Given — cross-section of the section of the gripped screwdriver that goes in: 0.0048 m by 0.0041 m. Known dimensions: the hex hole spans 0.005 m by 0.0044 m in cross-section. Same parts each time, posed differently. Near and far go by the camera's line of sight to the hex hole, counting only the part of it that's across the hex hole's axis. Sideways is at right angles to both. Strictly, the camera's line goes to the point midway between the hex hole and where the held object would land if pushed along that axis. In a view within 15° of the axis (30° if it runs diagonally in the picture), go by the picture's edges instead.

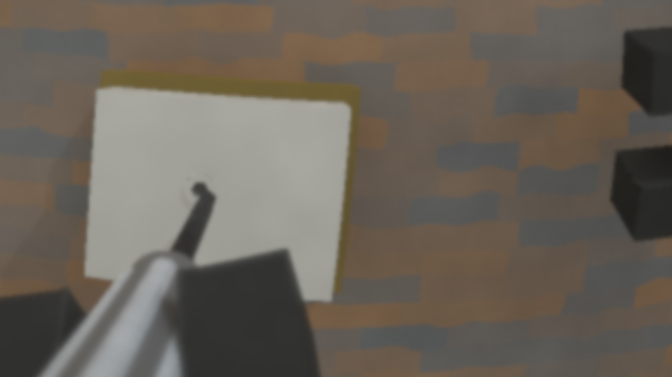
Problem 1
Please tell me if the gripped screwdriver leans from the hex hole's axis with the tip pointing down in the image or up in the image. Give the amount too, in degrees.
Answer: down, 1°

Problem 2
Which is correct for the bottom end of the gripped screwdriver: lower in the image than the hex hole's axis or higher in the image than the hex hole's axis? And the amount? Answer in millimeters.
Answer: lower, 0.9 mm

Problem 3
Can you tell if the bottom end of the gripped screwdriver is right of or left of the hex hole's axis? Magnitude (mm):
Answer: right, 3.0 mm

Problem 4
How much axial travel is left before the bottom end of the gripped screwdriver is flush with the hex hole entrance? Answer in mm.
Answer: Unclear from nearly end-on: about 0 to 16 mm. A look from the side would help.

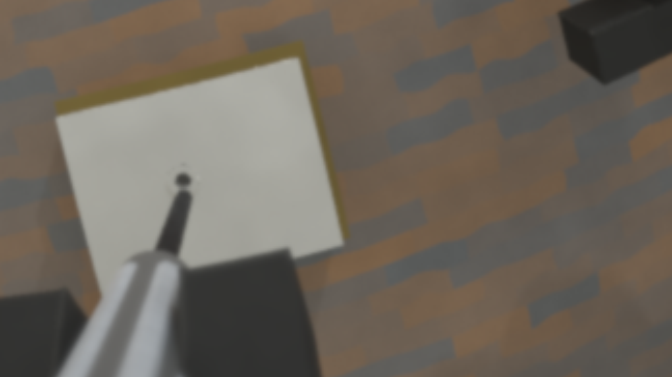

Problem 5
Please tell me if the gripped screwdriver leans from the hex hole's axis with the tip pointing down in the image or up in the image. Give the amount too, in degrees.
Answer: 0°

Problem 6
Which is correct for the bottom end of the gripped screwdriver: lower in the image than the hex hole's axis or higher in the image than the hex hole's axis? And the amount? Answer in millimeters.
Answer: lower, 2.7 mm

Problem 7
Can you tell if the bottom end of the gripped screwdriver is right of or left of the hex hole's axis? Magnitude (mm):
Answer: right, 0.8 mm

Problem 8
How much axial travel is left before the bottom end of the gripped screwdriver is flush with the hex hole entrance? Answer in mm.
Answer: Unclear from nearly end-on: about 0 to 18 mm. A look from the side would help.

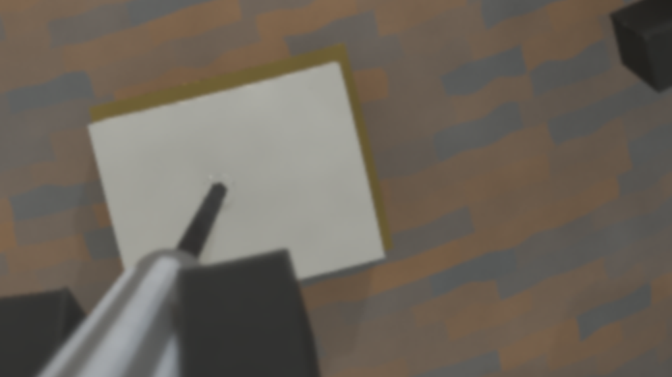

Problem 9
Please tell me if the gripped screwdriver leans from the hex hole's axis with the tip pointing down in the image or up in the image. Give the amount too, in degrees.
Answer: 0°

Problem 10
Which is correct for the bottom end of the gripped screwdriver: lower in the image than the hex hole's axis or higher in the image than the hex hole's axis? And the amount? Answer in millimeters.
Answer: 0.0 mm

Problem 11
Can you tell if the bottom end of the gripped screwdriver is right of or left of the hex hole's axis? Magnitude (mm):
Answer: 0.0 mm

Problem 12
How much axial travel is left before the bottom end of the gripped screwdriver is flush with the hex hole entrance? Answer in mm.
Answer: Unclear from nearly end-on: about 0 to 12 mm. A look from the side would help.

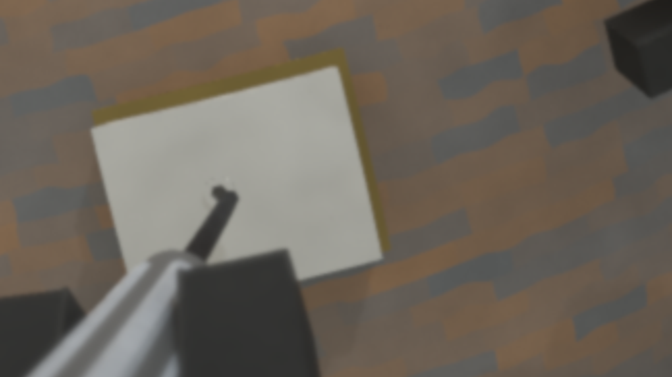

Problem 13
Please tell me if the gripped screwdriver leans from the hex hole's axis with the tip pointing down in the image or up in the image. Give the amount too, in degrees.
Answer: down, 1°

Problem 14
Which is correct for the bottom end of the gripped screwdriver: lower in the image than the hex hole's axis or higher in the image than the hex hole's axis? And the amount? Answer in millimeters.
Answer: higher, 0.1 mm

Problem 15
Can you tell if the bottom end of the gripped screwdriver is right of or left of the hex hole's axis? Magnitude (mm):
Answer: right, 3.6 mm

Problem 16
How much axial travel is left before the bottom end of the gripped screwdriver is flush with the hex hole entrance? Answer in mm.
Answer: Unclear from nearly end-on: about 0 to 15 mm. A look from the side would help.

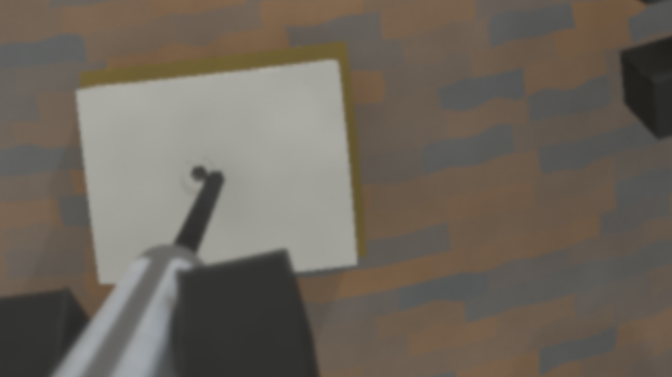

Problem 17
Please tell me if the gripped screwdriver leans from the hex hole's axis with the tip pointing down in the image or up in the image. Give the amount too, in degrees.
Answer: up, 1°

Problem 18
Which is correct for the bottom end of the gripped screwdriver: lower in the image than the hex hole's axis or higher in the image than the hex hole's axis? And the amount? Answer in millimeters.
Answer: lower, 0.9 mm

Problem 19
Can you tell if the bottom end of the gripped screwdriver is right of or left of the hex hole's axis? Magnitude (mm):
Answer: right, 4.5 mm

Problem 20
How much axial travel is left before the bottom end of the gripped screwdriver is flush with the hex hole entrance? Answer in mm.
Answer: Unclear from nearly end-on: about 0 to 8 mm. A look from the side would help.

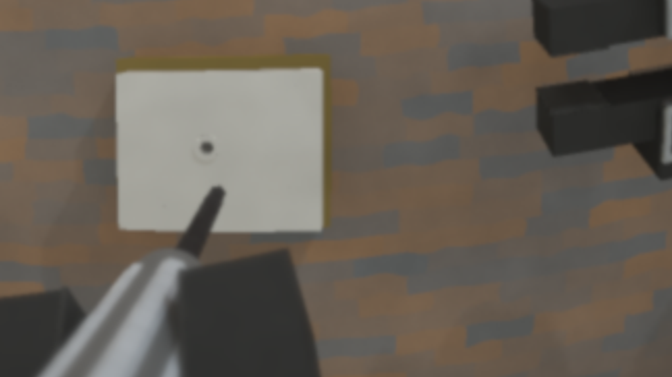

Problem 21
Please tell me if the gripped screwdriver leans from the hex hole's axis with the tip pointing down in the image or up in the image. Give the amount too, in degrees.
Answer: down, 2°

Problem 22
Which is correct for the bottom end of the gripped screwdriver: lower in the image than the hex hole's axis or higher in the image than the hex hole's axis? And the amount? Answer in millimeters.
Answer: lower, 3.7 mm

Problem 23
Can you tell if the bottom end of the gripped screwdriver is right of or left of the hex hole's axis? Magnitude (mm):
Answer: right, 7.8 mm

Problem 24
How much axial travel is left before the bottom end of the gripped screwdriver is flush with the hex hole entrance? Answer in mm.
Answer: Unclear from nearly end-on: about 39 to 63 mm. A look from the side would help.

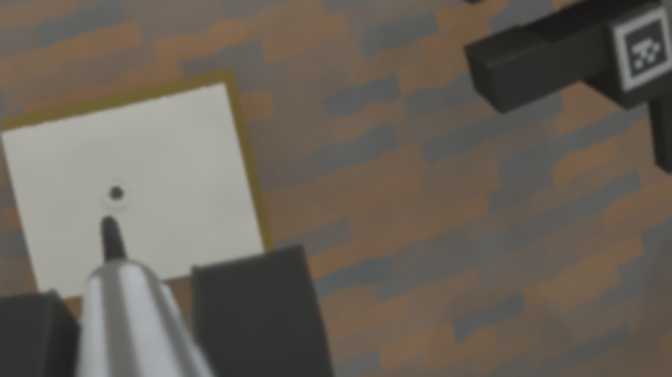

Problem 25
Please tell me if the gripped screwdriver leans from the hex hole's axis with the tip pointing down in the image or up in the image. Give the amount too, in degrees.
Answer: down, 2°

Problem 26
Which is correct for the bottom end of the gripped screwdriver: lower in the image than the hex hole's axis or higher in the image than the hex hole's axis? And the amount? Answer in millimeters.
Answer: lower, 4.0 mm

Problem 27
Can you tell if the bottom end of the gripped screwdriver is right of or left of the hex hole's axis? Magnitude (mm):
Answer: right, 0.8 mm

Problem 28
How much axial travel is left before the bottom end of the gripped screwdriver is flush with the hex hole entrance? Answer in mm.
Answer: Unclear from nearly end-on: about 13 to 35 mm. A look from the side would help.

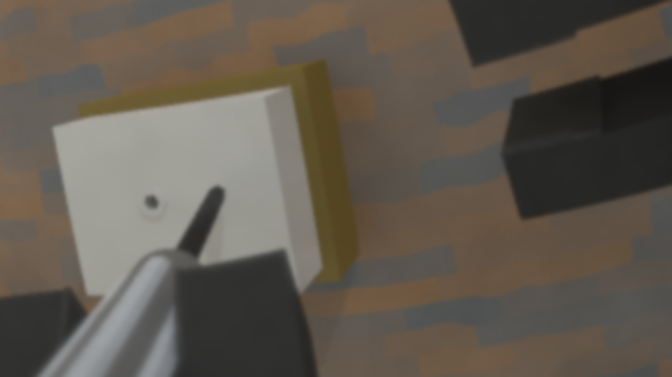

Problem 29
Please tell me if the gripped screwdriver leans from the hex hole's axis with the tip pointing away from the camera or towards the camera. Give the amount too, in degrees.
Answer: away, 19°

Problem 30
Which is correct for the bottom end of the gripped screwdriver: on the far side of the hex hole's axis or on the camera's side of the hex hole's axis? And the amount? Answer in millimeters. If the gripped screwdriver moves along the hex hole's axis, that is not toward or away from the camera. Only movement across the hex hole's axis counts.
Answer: camera's side, 22.6 mm
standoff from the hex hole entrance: 4.2 mm
